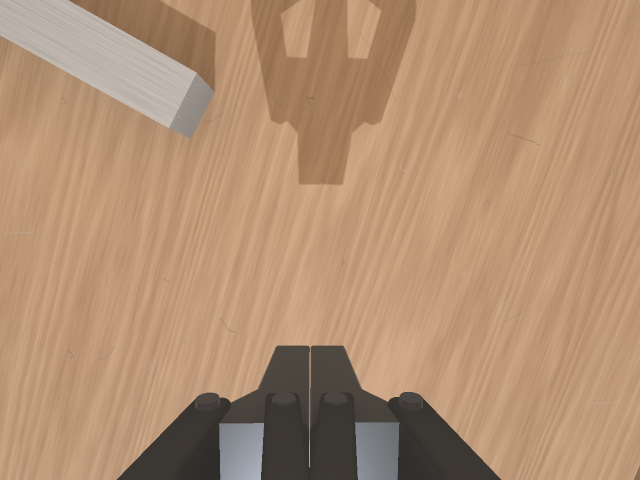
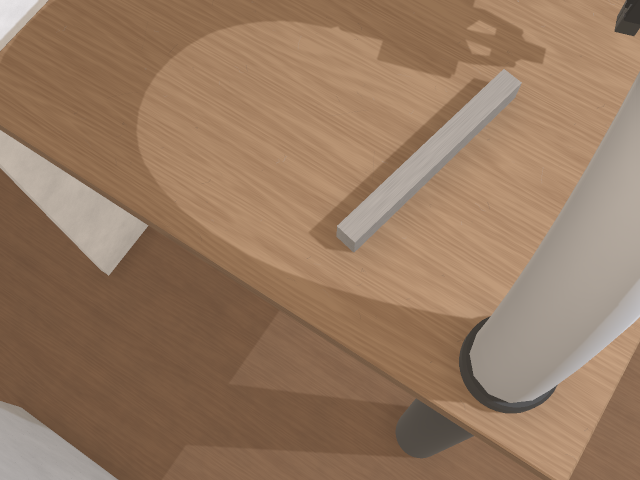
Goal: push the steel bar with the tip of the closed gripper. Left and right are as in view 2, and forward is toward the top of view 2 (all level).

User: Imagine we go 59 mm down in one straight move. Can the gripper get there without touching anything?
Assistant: Yes.
